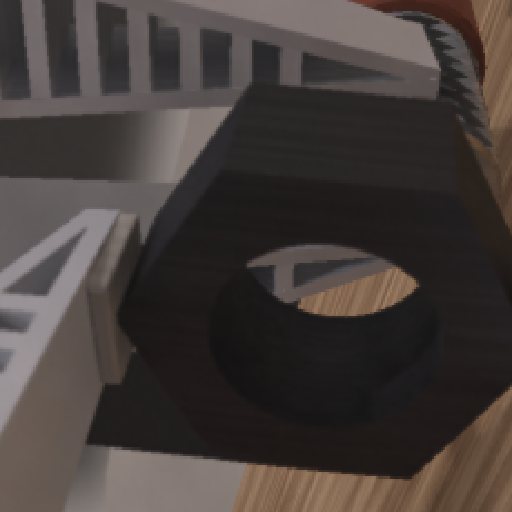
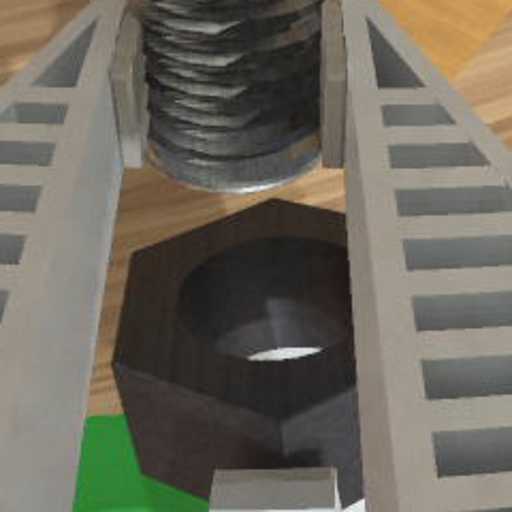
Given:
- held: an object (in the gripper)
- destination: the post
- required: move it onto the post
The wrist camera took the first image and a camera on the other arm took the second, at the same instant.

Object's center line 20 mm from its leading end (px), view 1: (324, 340)
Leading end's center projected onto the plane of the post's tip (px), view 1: (338, 165)
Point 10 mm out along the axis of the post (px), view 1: (423, 243)
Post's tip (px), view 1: (418, 198)
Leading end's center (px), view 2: (276, 293)
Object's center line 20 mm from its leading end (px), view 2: (290, 404)
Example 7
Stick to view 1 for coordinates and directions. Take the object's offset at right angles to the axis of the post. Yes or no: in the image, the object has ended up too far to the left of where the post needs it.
Yes
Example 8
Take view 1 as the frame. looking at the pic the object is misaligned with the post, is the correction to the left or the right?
to the right
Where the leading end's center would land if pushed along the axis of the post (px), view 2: (273, 195)
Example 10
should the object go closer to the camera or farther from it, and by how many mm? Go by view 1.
farther from the camera, 5.9 mm
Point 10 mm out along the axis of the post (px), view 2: (239, 205)
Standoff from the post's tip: 15.3 mm
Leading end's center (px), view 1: (337, 236)
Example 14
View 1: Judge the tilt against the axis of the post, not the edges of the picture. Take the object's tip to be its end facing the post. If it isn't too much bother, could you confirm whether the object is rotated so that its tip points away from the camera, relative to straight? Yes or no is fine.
Yes
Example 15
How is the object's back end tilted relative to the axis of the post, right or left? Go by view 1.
Left
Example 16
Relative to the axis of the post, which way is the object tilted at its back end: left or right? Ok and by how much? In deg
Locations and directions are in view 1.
Left, 3°
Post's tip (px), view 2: (236, 142)
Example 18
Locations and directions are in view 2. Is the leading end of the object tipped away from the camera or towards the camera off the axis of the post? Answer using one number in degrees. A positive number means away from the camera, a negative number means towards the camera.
4
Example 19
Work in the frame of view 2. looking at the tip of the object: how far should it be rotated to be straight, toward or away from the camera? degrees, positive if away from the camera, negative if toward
-4°
